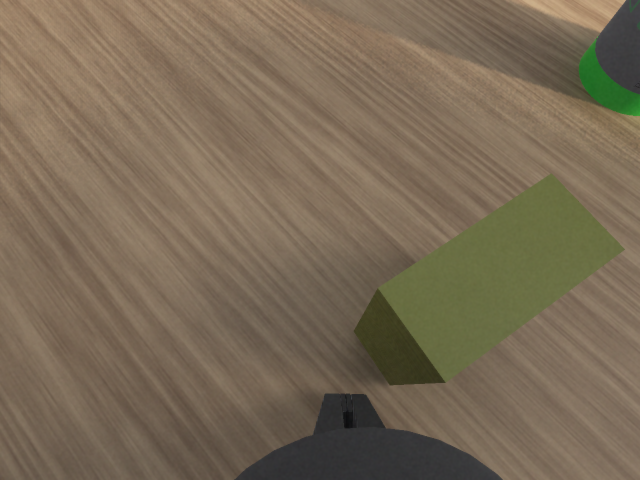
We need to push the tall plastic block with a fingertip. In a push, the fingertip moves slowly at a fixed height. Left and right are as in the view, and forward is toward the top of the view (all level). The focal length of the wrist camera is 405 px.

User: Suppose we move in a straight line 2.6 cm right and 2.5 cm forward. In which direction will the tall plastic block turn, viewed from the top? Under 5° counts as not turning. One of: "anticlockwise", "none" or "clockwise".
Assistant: none

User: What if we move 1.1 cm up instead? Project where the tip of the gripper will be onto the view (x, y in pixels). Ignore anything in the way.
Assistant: (346, 409)

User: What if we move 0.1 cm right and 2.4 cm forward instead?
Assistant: (345, 347)

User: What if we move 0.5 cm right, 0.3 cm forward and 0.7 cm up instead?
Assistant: (357, 399)
